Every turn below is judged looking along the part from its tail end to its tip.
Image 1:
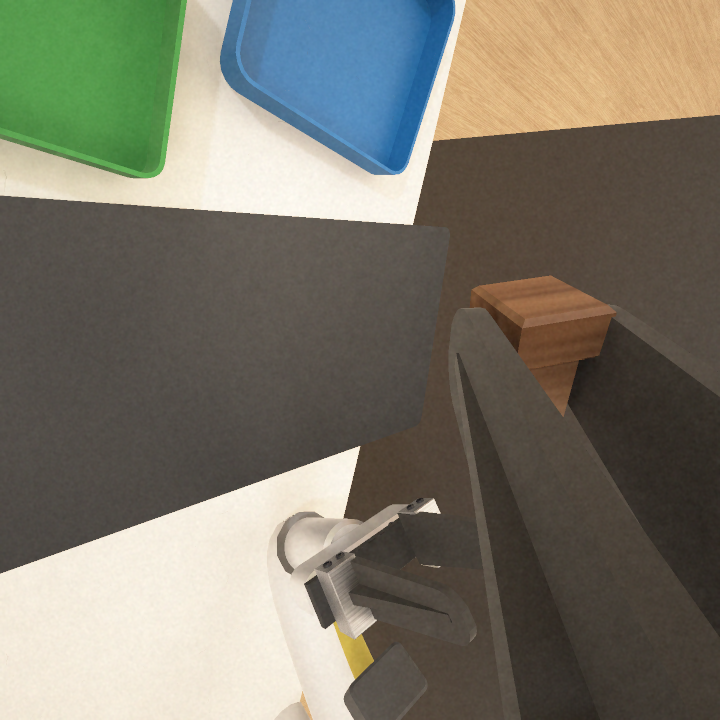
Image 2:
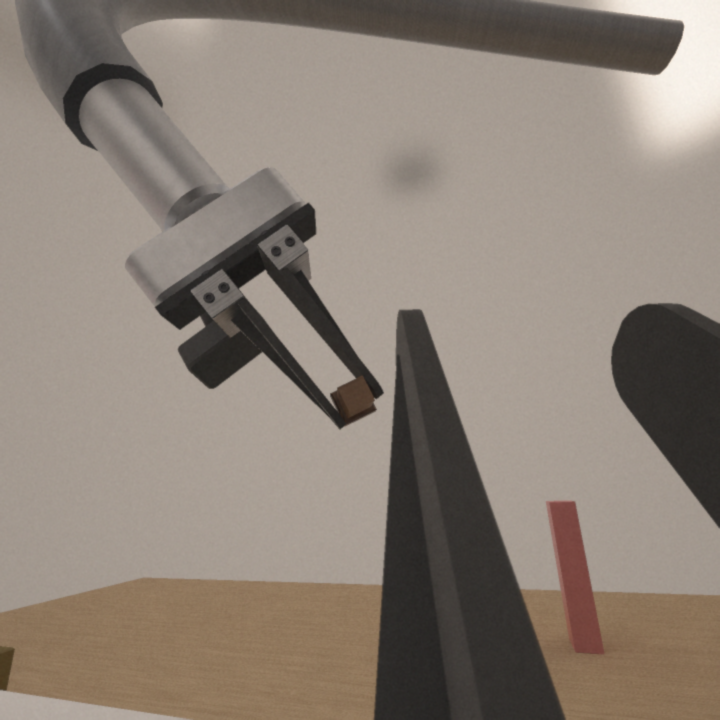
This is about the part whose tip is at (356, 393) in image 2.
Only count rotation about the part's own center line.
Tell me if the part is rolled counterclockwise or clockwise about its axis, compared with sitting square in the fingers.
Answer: Counterclockwise
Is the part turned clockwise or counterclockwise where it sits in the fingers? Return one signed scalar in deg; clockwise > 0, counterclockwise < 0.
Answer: -13
